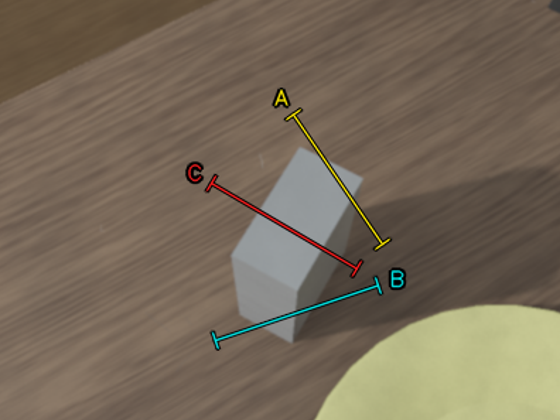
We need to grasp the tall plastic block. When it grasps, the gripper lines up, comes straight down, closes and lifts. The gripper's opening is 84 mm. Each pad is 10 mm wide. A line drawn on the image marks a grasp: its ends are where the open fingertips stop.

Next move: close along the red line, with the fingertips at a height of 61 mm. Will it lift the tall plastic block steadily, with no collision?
Yes
